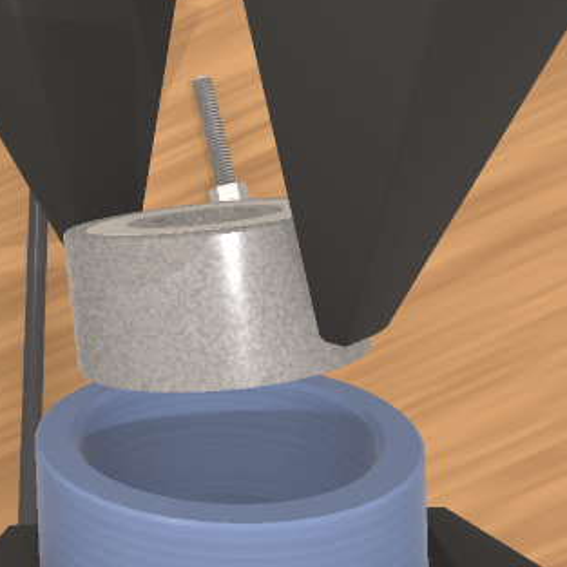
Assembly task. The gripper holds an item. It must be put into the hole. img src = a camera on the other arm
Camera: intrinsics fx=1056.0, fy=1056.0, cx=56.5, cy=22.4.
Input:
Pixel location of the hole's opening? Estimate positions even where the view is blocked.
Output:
(224, 428)

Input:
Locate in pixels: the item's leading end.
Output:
(222, 351)

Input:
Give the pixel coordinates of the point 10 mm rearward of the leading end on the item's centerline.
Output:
(211, 263)

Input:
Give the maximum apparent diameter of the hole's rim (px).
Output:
299

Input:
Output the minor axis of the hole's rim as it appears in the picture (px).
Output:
125

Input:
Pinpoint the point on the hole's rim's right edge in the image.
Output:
(376, 432)

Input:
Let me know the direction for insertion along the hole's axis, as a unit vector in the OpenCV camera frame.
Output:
[0.04, 1.00, 0.03]

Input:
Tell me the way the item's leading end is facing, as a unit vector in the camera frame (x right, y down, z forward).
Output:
[0.12, 0.99, -0.09]

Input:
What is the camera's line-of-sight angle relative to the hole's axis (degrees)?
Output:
67

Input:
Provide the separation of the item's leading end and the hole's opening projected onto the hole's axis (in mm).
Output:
8.3

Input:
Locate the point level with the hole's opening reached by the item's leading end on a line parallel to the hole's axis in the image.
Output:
(224, 422)

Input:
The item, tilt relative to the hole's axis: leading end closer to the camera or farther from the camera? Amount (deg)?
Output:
7° closer

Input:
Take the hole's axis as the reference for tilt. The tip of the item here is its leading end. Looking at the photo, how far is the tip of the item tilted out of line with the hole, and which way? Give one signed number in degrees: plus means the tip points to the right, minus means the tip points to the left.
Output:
6°

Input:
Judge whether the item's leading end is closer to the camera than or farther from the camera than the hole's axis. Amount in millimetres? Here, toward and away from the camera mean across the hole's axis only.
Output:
1.6 mm farther

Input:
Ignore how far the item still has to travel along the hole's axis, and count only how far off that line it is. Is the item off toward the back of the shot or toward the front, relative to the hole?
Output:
Toward the back

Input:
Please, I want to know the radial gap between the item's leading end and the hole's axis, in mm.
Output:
1.6

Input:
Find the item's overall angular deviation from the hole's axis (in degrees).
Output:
9
